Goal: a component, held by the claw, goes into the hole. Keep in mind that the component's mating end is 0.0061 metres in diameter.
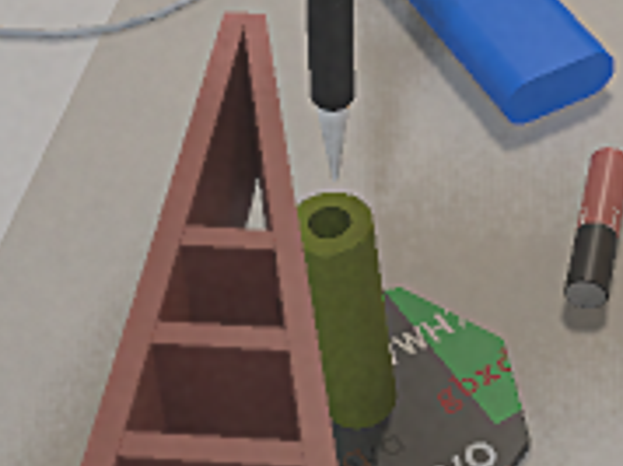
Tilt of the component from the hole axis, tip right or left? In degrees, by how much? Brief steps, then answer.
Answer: Tip at [335, 179]
30 mm back along its center line: [331, 52]
If it were straight, that would be at [315, 53]
The difference has a component of 15.9 px right
At about 6.04 px/mm, that's 15.9 / 6.04 = 2.6 mm
Its top leans asin(2.6 / 30) = 5° that way, so its tip points left
Answer: left, 5 degrees
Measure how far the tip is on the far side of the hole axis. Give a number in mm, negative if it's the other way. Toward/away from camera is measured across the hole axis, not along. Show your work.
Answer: Tip at [335, 179], hole at [329, 222]
Gap along the axis ≈ 19.5 mm
Pushed straight in, it lands at [346, 250]
Its miss has a component of 29.9 px toward the camera
Scale that way ≈ 3.85 px/mm
Offset = 29.9 / 3.85 = 7.8 mm
Answer: -7.8
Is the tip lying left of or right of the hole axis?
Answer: right
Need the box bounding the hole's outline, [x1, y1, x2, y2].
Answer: [308, 206, 350, 238]
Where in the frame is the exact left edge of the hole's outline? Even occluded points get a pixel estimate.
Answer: [308, 225]
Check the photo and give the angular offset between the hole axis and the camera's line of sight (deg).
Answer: 43 degrees
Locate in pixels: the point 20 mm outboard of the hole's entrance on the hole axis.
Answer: [317, 149]
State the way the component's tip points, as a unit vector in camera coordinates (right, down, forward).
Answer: [-0.05, 0.64, 0.77]
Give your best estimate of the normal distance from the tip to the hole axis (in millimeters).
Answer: 8.1 mm
